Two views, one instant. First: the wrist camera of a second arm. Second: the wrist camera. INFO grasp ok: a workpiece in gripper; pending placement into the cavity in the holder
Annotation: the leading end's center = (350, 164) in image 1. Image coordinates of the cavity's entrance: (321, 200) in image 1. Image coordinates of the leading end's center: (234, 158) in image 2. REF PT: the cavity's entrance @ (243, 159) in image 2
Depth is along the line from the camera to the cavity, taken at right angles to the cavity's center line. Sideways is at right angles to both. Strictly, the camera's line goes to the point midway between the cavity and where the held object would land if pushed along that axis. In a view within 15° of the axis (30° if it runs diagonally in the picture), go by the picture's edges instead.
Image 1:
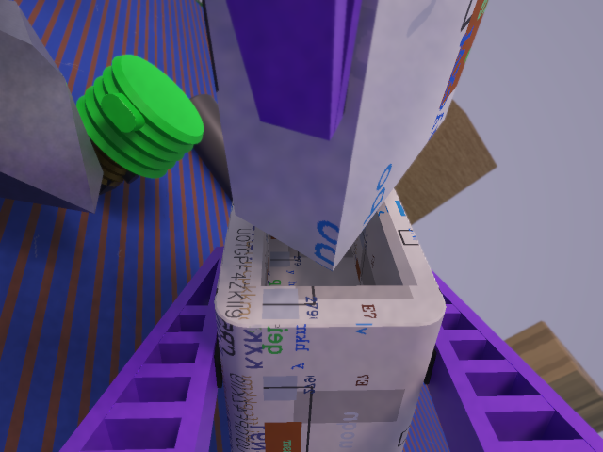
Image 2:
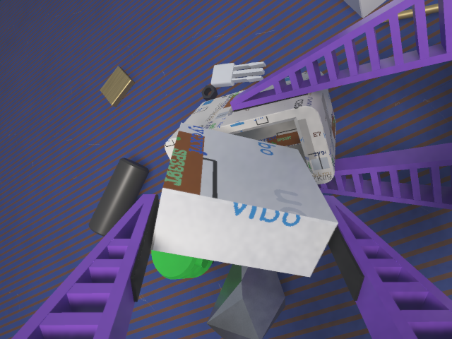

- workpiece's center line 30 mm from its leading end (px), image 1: (369, 51)
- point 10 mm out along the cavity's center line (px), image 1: (323, 164)
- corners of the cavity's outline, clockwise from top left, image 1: (268, 150), (358, 151), (405, 279), (260, 279)
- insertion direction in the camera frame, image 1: [-0.03, 0.83, 0.56]
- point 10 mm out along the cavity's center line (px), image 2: (239, 169)
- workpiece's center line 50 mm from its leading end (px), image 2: (241, 220)
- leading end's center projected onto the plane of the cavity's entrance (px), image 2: (239, 148)
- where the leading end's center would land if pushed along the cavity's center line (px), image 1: (346, 199)

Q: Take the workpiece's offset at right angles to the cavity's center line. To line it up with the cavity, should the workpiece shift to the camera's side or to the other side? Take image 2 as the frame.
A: the other side

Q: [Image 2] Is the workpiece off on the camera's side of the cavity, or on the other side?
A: the camera's side

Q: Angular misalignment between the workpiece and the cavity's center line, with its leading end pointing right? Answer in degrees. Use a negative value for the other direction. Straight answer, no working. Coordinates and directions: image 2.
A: -15

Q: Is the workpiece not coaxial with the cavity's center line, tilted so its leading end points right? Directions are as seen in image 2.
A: no

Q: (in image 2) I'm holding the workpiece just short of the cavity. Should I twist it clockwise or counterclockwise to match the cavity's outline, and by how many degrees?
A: Counterclockwise, 36 degrees.

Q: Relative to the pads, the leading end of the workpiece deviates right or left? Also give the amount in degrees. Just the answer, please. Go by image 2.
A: 0 deg

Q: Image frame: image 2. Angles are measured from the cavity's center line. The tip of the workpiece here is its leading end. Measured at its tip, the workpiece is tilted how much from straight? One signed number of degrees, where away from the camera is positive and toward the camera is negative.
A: +13°

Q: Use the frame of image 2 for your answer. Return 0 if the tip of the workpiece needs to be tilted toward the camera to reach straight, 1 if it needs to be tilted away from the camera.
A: 0

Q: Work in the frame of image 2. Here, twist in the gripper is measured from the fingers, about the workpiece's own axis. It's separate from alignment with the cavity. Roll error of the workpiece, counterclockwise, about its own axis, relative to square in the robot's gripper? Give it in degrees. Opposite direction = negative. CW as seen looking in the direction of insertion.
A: -13

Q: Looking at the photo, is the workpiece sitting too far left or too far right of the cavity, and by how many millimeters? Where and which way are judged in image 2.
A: Too far left, 4.6 mm

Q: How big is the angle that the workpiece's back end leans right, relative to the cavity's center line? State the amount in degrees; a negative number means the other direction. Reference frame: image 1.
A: 2
